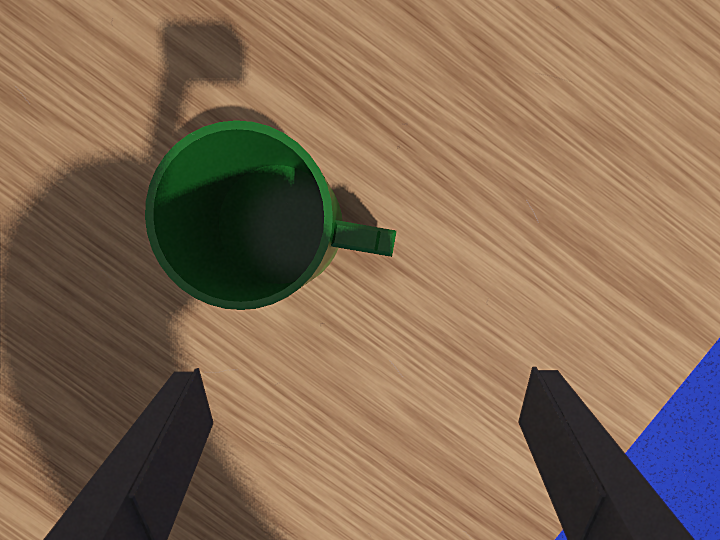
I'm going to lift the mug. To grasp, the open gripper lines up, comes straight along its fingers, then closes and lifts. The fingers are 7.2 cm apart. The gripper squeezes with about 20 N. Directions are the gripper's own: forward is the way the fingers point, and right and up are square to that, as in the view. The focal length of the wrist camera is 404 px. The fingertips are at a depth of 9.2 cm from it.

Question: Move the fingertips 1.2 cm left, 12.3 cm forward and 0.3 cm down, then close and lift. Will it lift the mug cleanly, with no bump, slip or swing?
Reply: Yes.

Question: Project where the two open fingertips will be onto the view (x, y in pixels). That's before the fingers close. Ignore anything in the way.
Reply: (267, 213) and (412, 212)

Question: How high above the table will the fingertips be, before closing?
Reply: 4.5 cm

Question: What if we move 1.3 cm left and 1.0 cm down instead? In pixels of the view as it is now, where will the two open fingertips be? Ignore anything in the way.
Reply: (160, 428) and (460, 427)

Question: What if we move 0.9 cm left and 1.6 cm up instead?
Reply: (149, 341) and (494, 339)

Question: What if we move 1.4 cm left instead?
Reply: (144, 396) and (461, 395)
